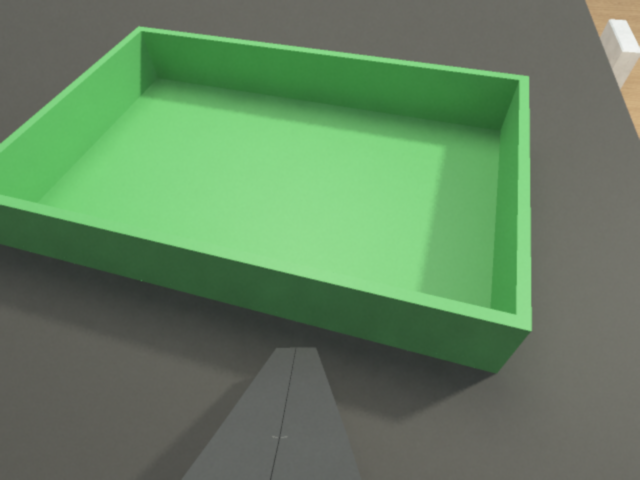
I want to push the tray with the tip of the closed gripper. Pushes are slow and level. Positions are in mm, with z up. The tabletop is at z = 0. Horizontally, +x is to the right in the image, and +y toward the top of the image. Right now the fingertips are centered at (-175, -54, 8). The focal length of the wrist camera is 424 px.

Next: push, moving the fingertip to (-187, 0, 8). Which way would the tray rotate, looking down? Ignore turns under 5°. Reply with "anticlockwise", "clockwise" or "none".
none

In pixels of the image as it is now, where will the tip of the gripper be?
(273, 231)
